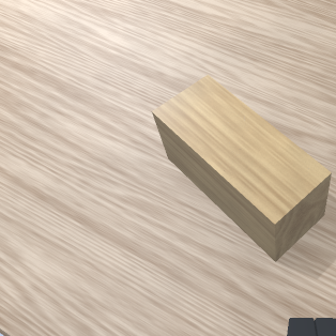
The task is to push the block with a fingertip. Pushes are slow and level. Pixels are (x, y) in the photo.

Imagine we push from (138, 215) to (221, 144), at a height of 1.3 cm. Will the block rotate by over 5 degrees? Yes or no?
Yes
